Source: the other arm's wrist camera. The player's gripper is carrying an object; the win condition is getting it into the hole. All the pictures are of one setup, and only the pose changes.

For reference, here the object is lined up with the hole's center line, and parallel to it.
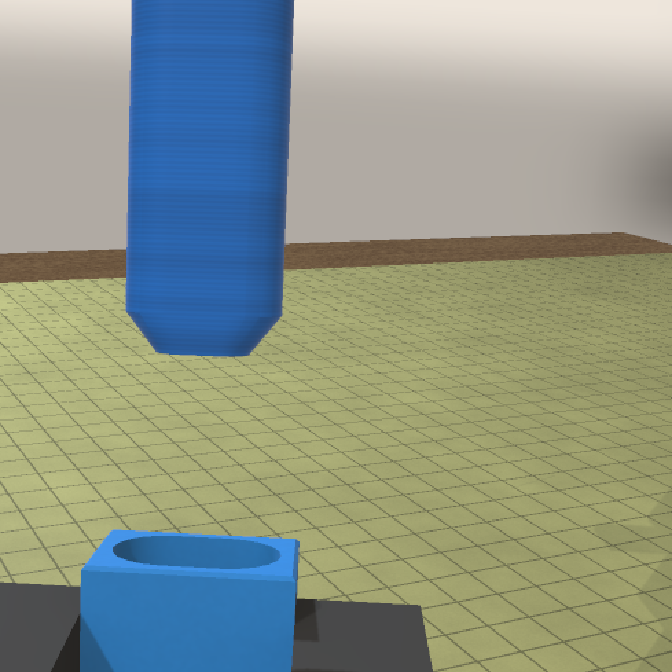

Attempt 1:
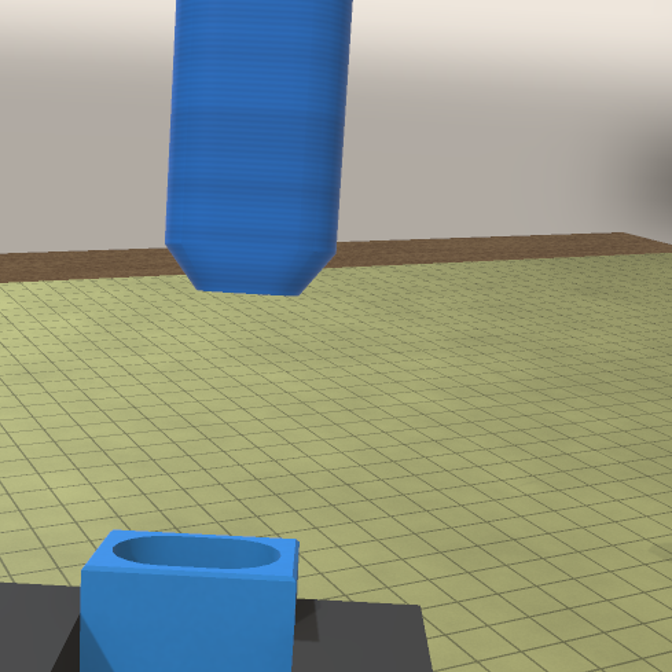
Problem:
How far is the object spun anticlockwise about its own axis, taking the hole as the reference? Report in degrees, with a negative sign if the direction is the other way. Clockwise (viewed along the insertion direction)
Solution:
0
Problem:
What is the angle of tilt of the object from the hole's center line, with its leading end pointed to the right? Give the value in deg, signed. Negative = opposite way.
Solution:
-1
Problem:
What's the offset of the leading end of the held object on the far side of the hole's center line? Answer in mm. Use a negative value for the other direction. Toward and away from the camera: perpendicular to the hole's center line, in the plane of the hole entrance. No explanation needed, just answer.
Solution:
-9.0
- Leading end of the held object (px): [247, 293]
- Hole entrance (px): [196, 551]
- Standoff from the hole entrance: 26.8 mm

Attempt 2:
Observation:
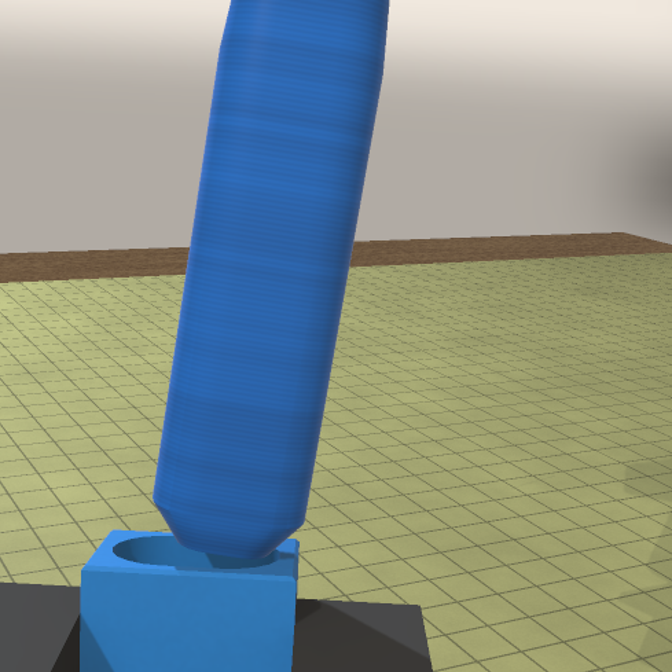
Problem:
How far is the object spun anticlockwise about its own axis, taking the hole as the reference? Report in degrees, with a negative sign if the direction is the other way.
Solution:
4
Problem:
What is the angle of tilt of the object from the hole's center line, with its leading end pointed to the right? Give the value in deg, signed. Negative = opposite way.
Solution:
-7
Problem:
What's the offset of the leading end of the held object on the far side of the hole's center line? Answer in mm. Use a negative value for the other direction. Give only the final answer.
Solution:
-0.6
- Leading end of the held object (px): [222, 546]
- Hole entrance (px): [196, 551]
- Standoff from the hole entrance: 0.8 mm

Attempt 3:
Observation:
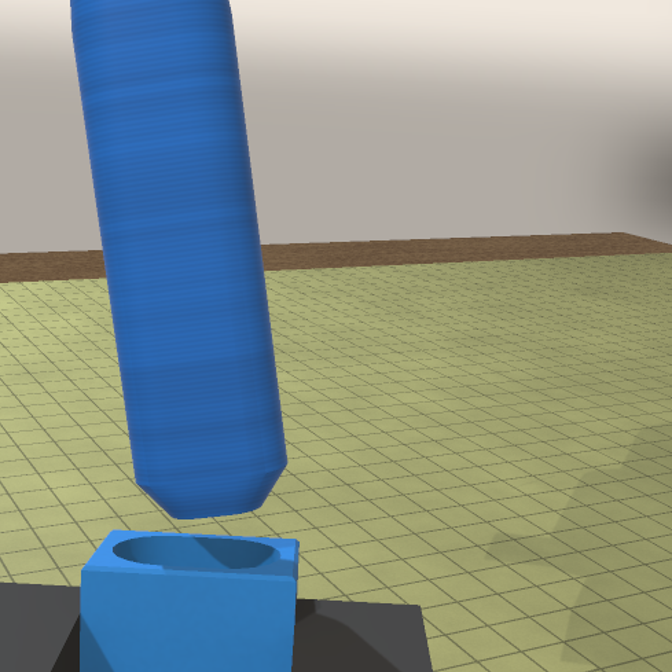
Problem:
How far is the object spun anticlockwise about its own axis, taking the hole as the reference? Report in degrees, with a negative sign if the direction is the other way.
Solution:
0
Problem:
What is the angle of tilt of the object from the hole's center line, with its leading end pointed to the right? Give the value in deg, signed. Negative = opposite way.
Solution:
9
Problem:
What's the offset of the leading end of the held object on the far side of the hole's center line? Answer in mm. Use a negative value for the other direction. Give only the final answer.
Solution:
-0.1
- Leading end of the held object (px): [216, 510]
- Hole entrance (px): [196, 551]
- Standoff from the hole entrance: 4.4 mm

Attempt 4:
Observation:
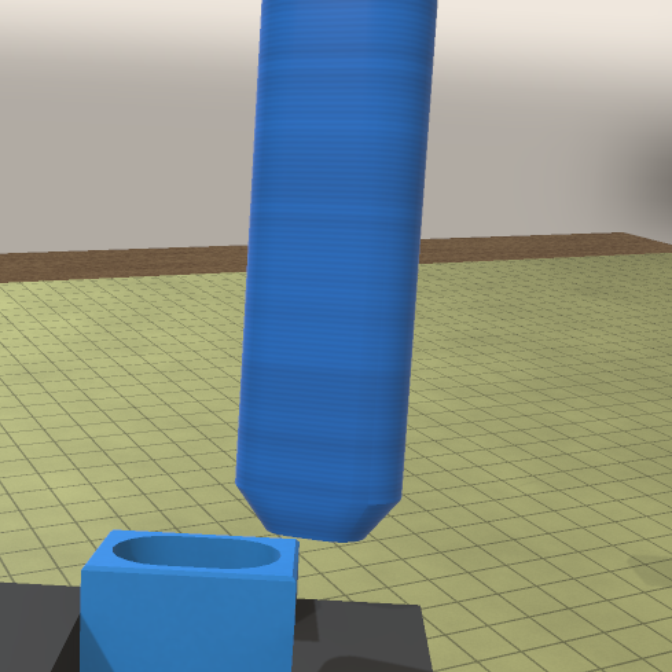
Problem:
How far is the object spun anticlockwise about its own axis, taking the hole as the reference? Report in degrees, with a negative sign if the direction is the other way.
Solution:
-16
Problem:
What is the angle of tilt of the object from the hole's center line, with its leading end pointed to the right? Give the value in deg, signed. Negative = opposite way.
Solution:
-1
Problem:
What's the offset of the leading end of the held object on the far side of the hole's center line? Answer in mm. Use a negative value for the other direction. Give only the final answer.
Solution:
-9.9
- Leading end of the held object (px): [314, 532]
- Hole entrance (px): [196, 551]
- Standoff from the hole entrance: 4.9 mm

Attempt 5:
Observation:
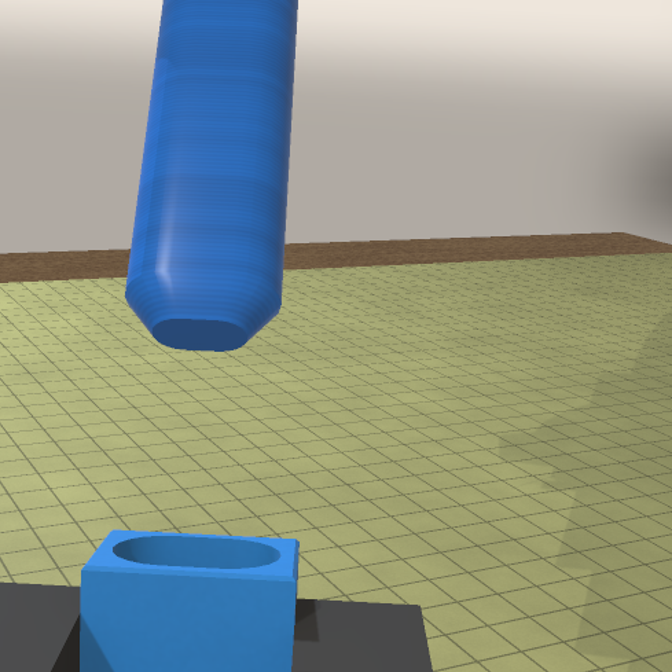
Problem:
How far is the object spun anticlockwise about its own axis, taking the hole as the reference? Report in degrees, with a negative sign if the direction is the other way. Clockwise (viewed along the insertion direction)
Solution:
2
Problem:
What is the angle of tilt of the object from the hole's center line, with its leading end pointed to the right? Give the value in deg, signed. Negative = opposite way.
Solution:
-3
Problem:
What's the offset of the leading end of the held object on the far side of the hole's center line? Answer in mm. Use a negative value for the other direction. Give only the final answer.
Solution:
-2.1
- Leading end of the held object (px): [199, 335]
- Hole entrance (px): [196, 551]
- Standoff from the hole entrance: 22.3 mm

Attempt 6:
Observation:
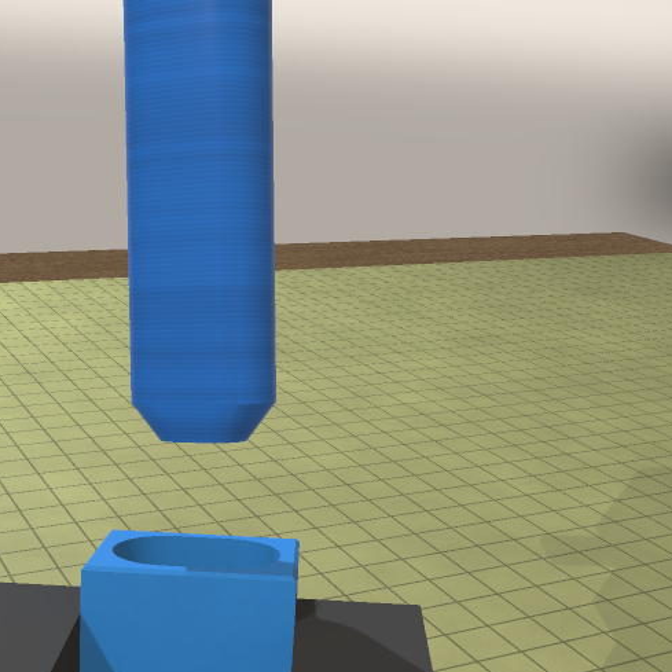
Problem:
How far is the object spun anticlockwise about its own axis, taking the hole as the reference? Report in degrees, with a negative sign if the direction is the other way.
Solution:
-20
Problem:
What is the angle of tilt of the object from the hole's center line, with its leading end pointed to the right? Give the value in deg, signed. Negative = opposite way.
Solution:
3
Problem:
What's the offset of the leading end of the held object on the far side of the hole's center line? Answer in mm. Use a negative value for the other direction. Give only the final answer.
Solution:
3.5
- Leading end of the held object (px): [203, 440]
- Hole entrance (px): [196, 551]
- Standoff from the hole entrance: 11.0 mm

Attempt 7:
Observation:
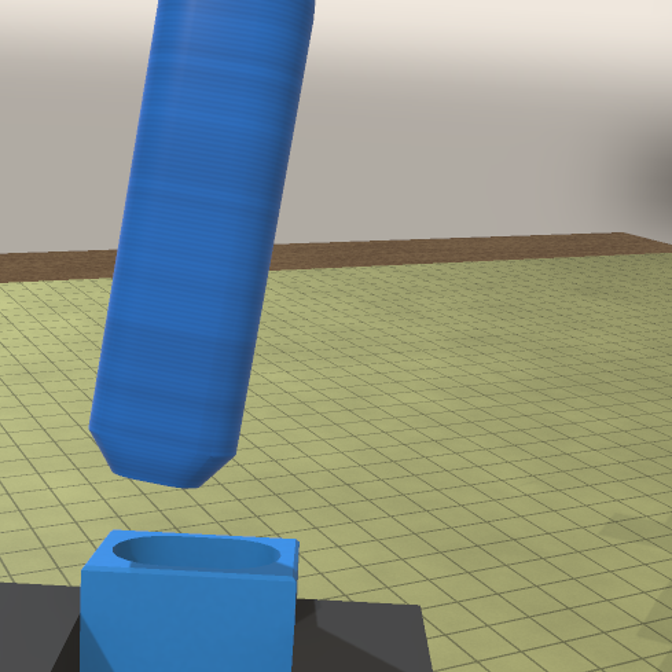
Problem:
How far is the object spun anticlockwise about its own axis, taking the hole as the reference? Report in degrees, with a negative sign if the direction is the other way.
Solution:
-4
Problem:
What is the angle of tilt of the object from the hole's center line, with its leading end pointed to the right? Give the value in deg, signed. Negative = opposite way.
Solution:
-8
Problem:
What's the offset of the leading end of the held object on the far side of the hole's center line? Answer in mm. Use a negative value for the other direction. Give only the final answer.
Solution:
3.0
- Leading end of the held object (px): [156, 478]
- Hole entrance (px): [196, 551]
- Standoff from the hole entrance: 6.9 mm
